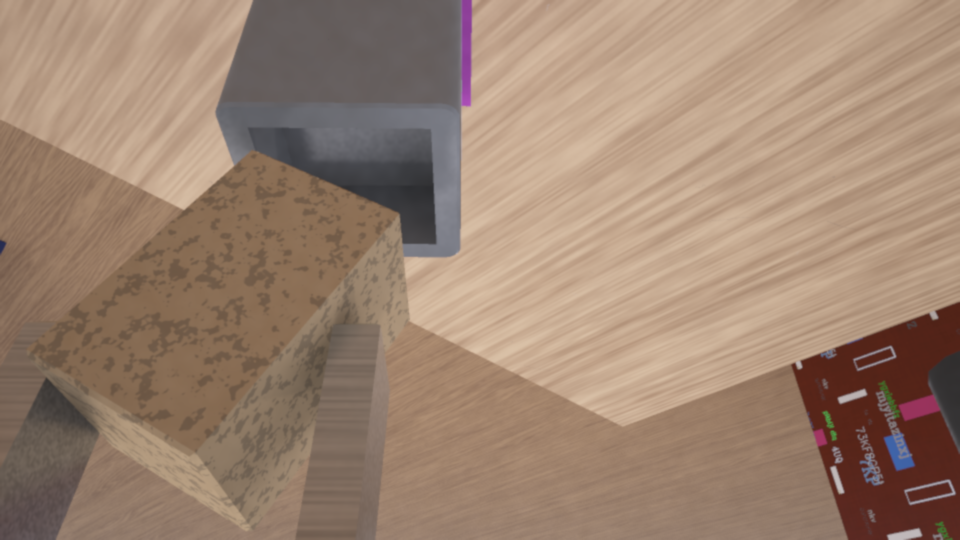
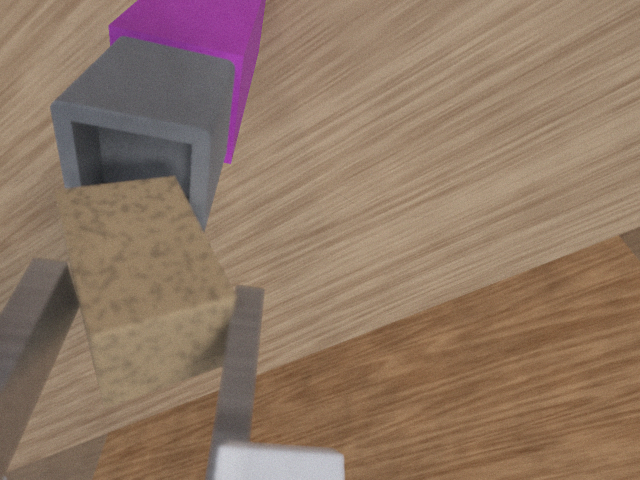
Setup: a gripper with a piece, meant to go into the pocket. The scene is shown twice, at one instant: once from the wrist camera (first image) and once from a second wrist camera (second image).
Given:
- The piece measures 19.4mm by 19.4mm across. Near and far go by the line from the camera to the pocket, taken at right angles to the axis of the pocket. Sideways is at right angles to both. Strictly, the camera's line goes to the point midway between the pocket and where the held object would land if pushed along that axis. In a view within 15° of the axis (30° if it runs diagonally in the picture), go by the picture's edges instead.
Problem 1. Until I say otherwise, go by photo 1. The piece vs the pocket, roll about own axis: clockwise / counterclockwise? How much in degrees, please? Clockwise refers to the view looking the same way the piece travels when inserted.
0.0°
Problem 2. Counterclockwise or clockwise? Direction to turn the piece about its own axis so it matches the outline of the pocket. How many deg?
0.0°
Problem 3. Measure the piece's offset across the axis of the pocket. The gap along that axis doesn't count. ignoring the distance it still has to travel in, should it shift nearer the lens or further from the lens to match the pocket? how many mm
further from the lens, 2.6 mm
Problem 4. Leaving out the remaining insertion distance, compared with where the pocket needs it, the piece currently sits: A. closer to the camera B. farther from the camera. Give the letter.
A
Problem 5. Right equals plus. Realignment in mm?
0.8 mm
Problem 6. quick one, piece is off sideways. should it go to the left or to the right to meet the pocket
to the right
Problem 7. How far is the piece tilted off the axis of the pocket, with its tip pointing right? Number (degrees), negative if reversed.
+28.7
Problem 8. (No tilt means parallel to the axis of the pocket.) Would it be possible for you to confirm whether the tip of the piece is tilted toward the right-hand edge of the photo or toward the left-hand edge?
It is tilted toward the right-hand edge.
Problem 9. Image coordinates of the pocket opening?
[351, 191]
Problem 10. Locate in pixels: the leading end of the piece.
[337, 237]
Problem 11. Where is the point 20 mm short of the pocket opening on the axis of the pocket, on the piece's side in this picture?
[333, 320]
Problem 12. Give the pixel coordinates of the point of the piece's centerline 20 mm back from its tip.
[221, 365]
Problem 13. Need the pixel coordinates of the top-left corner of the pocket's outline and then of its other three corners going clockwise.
[247, 127], [431, 128], [436, 244], [285, 243]
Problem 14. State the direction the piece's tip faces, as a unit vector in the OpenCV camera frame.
[0.48, -0.68, 0.55]
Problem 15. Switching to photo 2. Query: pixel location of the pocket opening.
[135, 180]
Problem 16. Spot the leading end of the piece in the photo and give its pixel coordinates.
[121, 222]
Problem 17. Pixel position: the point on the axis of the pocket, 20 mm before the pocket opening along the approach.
[99, 247]
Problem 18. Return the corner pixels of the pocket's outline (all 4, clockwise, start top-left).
[70, 120], [192, 144], [188, 228], [85, 212]
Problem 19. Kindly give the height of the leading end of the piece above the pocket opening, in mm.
10.1
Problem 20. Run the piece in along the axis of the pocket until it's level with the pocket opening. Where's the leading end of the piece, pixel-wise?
[137, 191]
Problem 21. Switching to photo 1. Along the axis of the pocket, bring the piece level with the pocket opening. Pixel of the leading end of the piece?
[346, 176]
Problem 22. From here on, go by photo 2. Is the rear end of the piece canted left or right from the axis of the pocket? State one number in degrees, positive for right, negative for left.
+27.4
